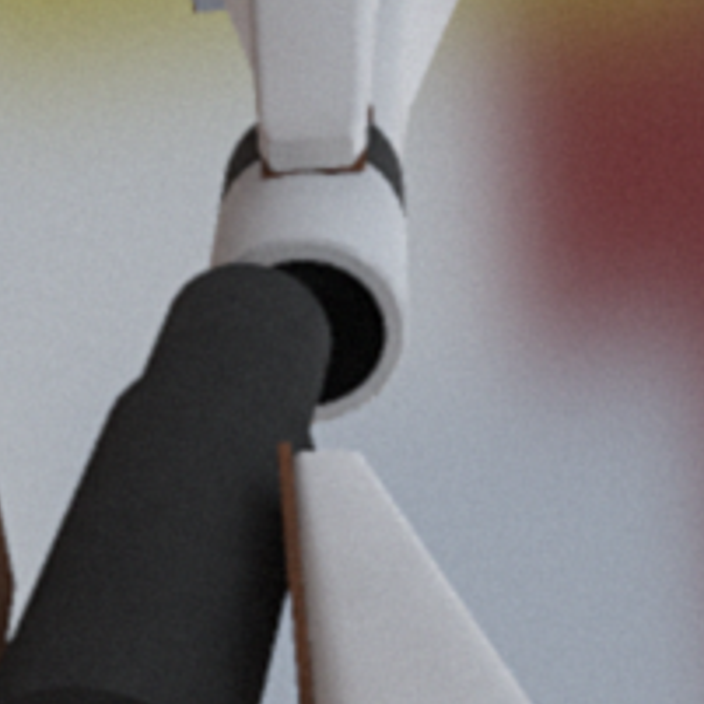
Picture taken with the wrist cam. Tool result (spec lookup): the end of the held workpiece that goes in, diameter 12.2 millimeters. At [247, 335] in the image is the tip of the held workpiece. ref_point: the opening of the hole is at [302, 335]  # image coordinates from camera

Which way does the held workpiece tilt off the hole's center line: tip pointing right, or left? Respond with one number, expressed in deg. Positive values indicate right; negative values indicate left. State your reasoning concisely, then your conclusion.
Tip at [247, 335]
30 mm back along its center line: [170, 569]
If it were straight, that would be at [219, 570]
The difference has a component of 48.7 px left
At about 16.77 px/mm, that's 48.7 / 16.77 = 2.9 mm
Its back end leans asin(2.9 / 30) = 6° that way, so its tip points right
=> +6
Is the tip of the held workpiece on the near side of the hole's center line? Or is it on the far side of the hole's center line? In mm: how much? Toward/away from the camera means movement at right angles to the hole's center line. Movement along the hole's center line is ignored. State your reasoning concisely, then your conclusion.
Tip at [247, 335], hole at [302, 335]
Gap along the axis ≈ 5.9 mm
Pushed straight in, it lands at [252, 299]
Its miss has a component of 31.6 px to the near side
Scale that way ≈ 11.87 px/mm
Offset = 31.6 / 11.87 = 2.7 mm
=> Near side, 2.7 mm
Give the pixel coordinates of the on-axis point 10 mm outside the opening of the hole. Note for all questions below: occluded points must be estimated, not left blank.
[298, 400]
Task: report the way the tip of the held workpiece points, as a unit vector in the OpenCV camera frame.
[0.21, -0.59, 0.78]
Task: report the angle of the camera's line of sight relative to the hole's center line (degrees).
27°
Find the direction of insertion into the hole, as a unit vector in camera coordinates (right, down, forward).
[0.11, -0.59, 0.80]
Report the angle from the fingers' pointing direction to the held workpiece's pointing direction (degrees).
10°
